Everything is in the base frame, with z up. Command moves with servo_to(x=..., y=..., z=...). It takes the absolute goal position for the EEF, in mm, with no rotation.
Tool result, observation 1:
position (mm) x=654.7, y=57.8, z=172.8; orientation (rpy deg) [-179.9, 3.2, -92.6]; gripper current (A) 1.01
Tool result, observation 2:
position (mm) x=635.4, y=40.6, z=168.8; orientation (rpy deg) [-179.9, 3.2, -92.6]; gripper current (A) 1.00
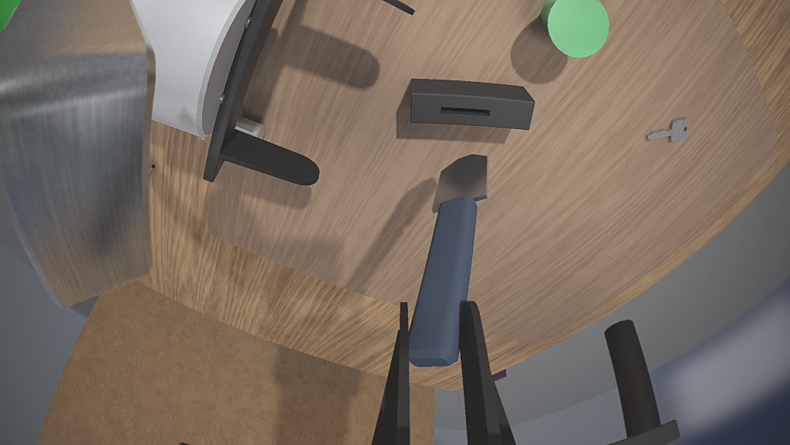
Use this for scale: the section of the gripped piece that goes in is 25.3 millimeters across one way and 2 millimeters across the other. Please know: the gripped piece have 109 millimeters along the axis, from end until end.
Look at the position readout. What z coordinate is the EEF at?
168.8 mm
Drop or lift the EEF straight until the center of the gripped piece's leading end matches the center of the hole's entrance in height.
servo_to(x=635.4, y=40.6, z=148.7)
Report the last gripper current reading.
1.00 A
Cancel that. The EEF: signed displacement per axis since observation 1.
x=-19.3, y=-17.2, z=-4.0
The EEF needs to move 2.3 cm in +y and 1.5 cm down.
servo_to(x=635.4, y=63.6, z=153.8)
